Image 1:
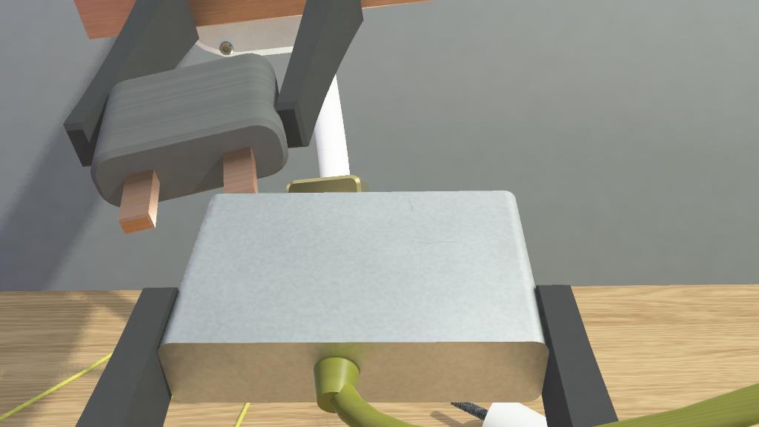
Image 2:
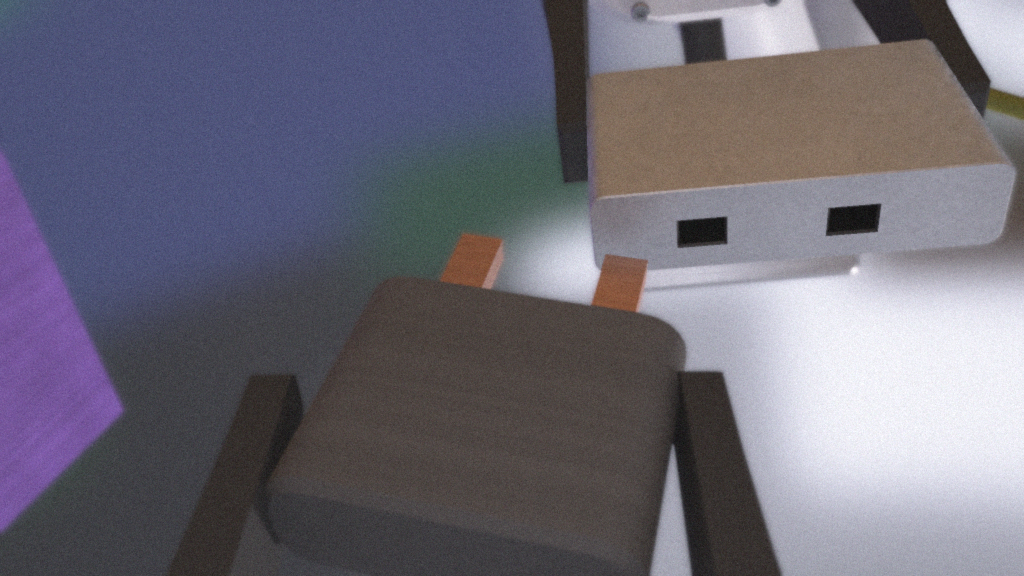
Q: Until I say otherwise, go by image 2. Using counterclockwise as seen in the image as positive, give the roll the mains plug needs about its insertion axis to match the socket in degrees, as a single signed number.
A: 7
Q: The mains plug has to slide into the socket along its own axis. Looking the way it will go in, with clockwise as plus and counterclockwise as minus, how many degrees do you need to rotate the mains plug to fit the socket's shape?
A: -7°
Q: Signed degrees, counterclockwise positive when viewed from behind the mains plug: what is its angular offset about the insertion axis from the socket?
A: -7
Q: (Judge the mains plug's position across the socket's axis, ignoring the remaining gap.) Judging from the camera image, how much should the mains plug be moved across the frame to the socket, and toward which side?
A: 33.3 mm toward the right
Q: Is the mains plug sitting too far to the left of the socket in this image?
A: Yes
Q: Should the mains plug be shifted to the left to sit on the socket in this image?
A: No
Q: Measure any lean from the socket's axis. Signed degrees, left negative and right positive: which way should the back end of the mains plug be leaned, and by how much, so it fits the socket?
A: +12°
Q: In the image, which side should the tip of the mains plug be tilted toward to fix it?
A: Left
